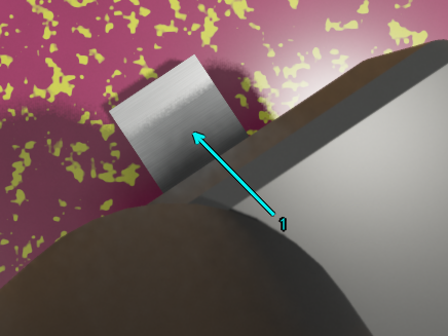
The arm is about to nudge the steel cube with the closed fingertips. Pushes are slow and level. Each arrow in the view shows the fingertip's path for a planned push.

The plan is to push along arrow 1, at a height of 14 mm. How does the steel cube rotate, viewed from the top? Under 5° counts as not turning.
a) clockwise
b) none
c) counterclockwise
b
